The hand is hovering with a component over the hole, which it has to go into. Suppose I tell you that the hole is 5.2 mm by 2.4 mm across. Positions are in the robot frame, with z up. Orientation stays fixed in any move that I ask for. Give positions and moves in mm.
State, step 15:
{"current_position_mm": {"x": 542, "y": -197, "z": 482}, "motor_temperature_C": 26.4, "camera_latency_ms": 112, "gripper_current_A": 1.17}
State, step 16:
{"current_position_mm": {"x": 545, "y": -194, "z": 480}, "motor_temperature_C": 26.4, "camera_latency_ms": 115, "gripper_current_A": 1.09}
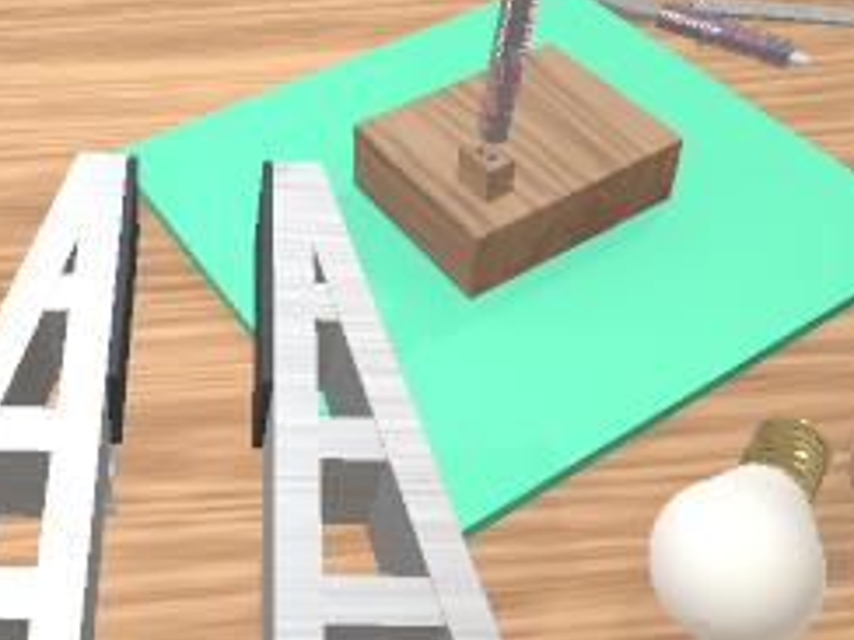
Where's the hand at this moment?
{"x": 545, "y": -194, "z": 480}

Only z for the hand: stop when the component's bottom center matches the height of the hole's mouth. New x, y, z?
{"x": 545, "y": -194, "z": 480}

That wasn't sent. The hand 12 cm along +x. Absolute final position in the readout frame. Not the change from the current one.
{"x": 665, "y": -194, "z": 480}
